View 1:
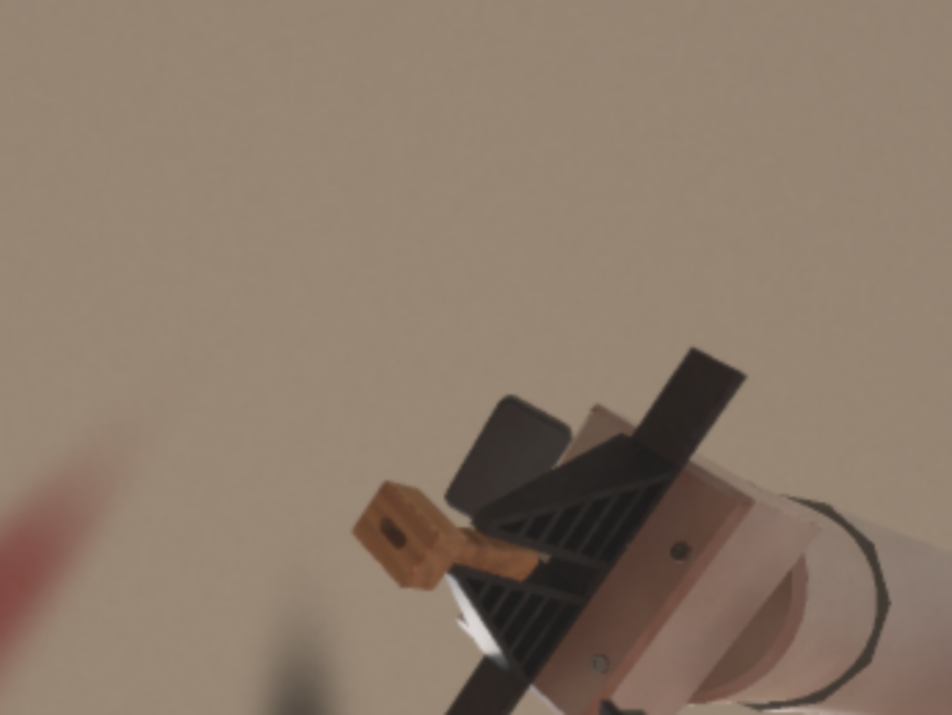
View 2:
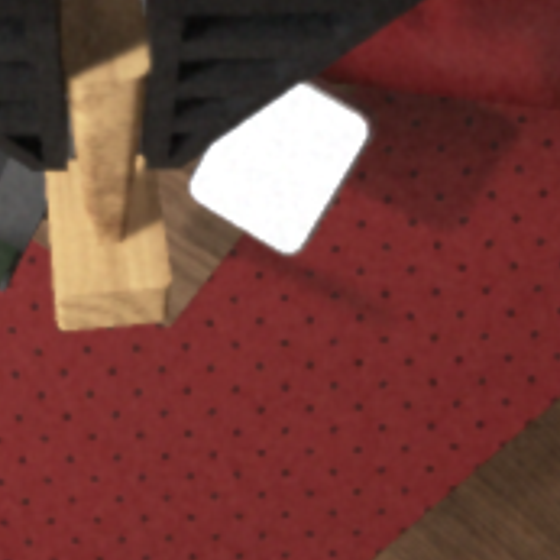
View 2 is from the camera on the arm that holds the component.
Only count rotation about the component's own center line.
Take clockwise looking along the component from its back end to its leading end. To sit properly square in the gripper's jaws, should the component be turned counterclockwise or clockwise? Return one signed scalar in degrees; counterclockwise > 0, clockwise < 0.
-5
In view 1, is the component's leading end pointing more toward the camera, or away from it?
Toward
